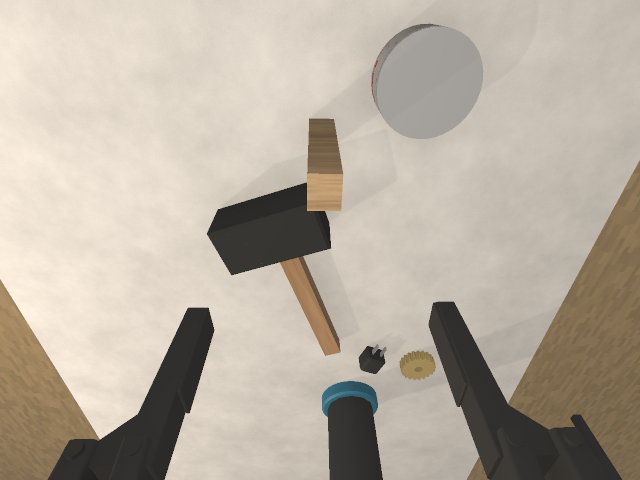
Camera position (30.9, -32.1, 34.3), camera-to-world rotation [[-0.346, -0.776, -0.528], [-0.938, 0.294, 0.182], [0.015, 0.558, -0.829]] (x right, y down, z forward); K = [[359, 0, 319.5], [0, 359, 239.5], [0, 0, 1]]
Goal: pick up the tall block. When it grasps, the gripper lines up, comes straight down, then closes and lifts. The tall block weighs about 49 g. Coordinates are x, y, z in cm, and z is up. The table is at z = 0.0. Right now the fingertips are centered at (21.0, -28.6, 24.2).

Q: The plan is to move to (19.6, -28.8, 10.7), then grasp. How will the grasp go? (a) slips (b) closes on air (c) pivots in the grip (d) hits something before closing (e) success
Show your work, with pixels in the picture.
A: Open fingertips: (267, 194) and (386, 191)
Their height above the table: 10.7 cm
Way in: clear.
The fingers overlap it by 2.1 cm from their tips.
Width at the pads: 2.3 cm
Once gripped, the pads press on it head-on.
Weight: about 49 g
Center of mass: (322, 157), 1.1 cm horizontally from the middle of where it's gripped
The pads can hold that.
Answer: e

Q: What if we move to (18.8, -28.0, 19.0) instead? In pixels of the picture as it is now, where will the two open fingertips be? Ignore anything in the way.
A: (243, 278) and (400, 274)

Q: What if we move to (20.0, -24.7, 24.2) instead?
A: (142, 356) and (344, 352)

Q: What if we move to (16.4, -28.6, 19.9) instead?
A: (270, 316) and (424, 312)

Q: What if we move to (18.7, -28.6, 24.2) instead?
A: (238, 353) and (439, 348)

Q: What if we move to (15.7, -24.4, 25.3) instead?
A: (183, 432) and (367, 427)

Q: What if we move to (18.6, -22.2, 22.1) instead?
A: (134, 350) and (303, 346)

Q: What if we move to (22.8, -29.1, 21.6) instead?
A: (214, 243) and (417, 238)
